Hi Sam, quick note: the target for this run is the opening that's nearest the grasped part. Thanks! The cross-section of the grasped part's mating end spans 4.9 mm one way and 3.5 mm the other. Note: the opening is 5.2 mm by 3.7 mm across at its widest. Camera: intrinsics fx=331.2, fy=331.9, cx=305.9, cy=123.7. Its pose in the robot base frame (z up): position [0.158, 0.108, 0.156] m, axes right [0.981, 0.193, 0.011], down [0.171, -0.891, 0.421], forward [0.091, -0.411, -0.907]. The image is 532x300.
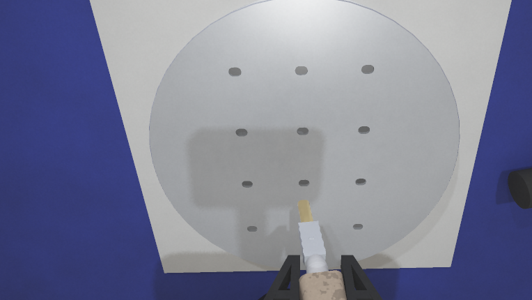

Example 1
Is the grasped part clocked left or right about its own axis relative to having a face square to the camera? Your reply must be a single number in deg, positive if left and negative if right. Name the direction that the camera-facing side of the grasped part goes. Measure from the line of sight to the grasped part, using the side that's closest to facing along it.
-9
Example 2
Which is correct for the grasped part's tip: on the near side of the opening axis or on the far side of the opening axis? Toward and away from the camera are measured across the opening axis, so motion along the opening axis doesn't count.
Near side
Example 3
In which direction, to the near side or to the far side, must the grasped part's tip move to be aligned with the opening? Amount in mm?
Far side, 3.4 mm
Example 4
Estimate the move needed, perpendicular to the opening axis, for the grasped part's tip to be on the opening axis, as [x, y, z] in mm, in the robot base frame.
[1.0, -3.2, 0.0]
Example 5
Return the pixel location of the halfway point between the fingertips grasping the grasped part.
[320, 261]
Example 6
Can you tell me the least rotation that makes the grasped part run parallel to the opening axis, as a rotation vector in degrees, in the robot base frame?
[2, -7, 0]
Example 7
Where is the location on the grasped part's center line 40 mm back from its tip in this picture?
[320, 283]
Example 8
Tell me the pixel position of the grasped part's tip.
[303, 203]
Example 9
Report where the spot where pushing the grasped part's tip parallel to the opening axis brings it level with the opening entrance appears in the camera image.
[303, 177]
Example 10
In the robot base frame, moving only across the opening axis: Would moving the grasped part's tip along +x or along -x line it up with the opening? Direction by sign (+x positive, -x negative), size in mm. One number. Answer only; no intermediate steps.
1.0
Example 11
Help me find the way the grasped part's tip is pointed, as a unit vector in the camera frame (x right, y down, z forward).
[-0.14, -0.41, 0.90]
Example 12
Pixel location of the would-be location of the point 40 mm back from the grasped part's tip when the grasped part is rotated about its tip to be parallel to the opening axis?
[303, 285]
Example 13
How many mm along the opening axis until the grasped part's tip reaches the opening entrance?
19.2 mm
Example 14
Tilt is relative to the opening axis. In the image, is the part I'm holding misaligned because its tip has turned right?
No
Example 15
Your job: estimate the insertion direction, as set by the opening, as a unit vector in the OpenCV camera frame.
[-0.01, -0.42, 0.91]
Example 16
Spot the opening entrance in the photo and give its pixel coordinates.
[304, 183]
